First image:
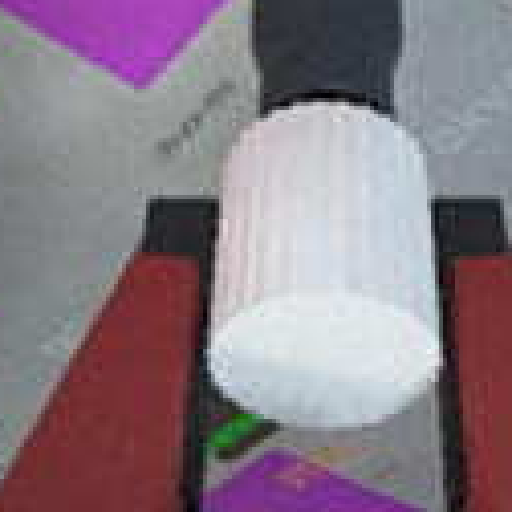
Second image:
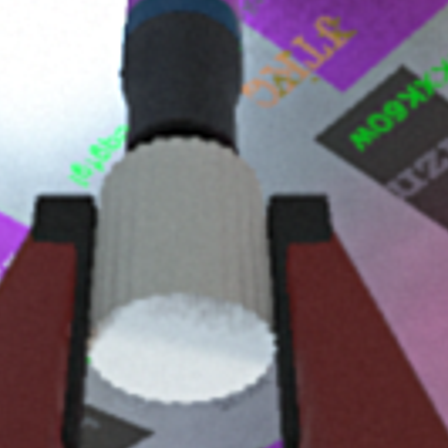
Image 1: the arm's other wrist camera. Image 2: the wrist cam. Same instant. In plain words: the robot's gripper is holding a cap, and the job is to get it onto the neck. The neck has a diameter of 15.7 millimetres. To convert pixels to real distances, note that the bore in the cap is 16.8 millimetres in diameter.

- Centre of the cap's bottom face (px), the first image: (325, 177)
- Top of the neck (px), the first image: (326, 141)
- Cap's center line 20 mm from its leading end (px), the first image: (324, 326)
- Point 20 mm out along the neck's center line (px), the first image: (325, 278)
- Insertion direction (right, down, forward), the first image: [0.00, -0.68, 0.73]
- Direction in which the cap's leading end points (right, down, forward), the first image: [0.00, -0.68, 0.73]
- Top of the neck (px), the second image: (181, 163)
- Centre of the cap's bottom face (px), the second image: (181, 199)
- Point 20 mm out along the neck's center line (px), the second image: (180, 276)
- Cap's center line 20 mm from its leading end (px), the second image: (181, 320)
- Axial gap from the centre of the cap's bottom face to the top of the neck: 6.3 mm
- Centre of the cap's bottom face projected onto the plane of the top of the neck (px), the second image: (181, 166)
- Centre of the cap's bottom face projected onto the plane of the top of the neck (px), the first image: (326, 137)
